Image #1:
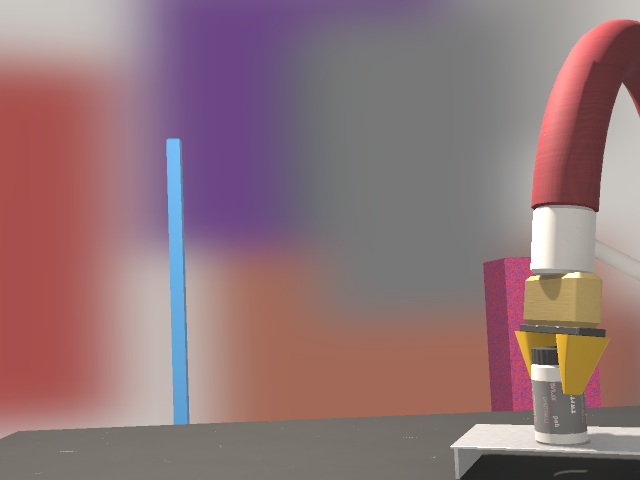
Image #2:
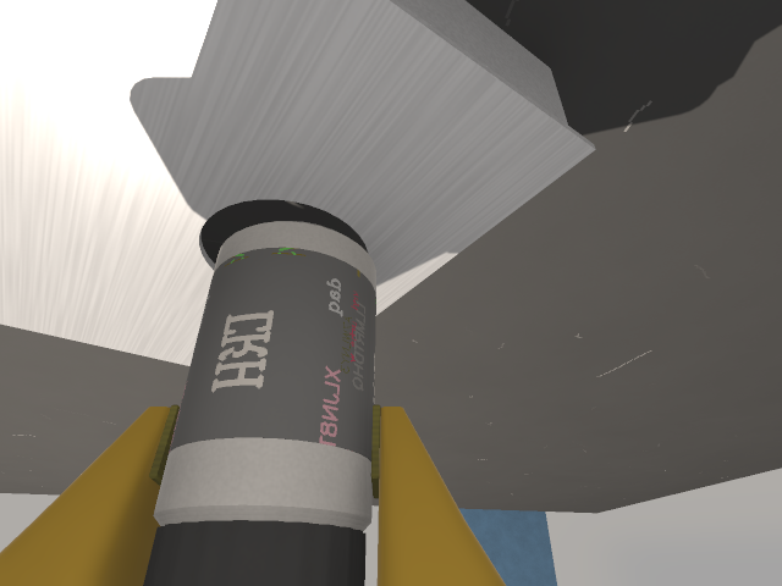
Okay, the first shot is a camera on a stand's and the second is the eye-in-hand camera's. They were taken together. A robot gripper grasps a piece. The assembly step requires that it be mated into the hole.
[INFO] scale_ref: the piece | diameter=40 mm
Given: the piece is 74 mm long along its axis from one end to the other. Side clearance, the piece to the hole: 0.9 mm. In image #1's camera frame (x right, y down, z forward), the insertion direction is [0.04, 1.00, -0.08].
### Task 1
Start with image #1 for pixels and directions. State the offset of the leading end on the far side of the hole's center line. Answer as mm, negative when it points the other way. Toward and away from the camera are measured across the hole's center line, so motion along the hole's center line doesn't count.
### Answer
-4

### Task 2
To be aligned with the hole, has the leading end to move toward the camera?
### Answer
No
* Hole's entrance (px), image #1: (564, 440)
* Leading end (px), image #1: (561, 441)
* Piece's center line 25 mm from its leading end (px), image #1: (559, 409)
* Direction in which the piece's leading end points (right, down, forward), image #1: [0.04, 1.00, -0.08]
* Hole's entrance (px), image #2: (286, 257)
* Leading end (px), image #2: (299, 266)
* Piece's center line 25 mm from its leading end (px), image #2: (288, 354)
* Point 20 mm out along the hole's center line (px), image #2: (275, 327)
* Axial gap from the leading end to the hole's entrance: 0 mm
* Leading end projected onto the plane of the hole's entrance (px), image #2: (299, 266)
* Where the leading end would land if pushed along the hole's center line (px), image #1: (561, 441)

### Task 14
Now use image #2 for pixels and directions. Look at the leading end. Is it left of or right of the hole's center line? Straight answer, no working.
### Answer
Right

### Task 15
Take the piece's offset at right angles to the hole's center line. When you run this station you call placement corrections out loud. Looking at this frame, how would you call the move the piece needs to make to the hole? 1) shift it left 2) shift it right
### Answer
1
